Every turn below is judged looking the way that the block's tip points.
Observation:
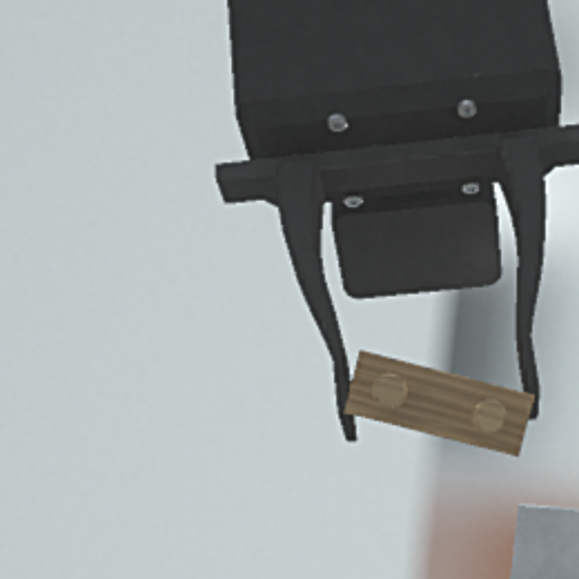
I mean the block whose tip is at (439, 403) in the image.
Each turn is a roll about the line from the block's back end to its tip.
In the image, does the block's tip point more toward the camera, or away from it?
toward
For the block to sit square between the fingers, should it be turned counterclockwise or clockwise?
clockwise
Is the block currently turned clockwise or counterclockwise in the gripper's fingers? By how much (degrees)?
counterclockwise, 21°
